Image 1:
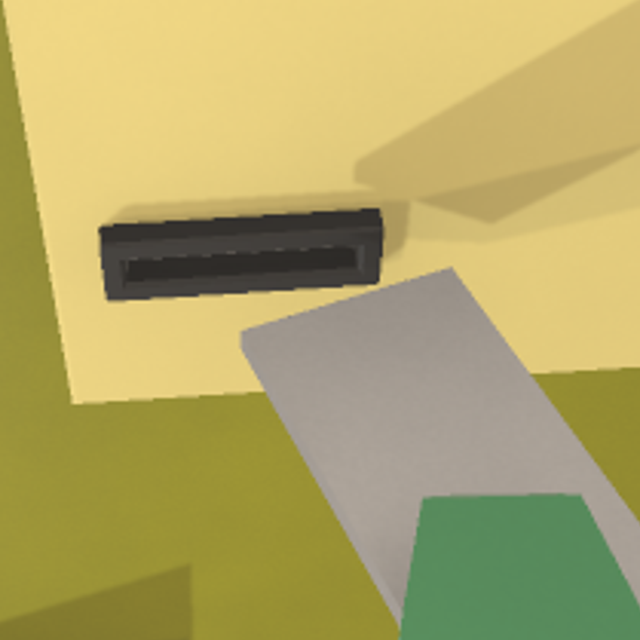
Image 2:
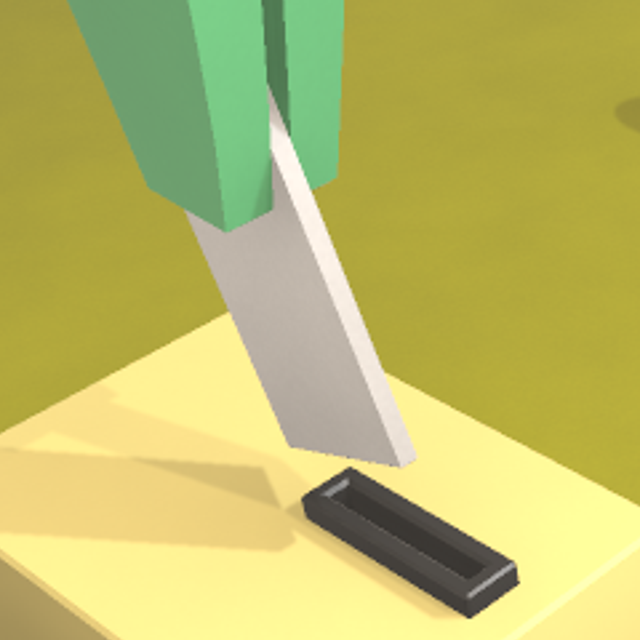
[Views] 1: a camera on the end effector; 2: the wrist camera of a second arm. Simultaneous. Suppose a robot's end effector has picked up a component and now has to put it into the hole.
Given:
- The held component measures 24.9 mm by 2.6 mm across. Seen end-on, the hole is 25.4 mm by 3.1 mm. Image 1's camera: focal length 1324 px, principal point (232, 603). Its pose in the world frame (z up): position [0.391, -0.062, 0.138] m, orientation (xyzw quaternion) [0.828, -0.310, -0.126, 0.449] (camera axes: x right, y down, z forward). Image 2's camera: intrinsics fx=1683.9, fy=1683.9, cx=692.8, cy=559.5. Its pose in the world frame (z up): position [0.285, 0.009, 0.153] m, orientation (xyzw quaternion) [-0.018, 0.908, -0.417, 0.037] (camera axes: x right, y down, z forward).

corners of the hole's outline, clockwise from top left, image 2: (328, 493), (347, 481), (486, 563), (467, 577)
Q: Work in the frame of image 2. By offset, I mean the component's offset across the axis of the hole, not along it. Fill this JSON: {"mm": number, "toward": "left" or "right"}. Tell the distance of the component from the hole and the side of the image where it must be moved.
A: {"mm": 4, "toward": "right"}
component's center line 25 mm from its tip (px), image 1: (453, 470)
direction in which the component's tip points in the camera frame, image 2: [0.28, 0.85, 0.45]
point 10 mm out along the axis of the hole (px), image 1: (249, 332)
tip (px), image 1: (346, 306)
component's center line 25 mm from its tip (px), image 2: (271, 263)
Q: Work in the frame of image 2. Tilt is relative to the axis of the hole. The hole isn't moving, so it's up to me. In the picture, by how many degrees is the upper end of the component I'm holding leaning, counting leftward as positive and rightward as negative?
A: 9°
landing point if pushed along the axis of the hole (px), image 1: (340, 273)
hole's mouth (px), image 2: (405, 527)
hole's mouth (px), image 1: (242, 267)
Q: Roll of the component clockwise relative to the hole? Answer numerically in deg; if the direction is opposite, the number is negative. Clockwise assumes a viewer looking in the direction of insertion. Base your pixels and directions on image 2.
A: 0
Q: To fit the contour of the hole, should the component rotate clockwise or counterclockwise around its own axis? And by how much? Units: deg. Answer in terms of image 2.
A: 0 degrees
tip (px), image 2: (351, 453)
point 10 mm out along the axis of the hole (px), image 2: (391, 461)
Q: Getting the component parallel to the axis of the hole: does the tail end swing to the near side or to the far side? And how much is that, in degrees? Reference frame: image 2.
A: near side, 15 degrees
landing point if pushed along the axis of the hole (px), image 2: (358, 486)
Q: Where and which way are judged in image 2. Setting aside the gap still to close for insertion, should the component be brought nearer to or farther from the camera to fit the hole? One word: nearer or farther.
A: nearer
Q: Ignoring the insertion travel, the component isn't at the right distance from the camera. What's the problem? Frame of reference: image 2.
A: It's too far from the camera.
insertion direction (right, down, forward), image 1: [-0.07, -0.82, 0.56]
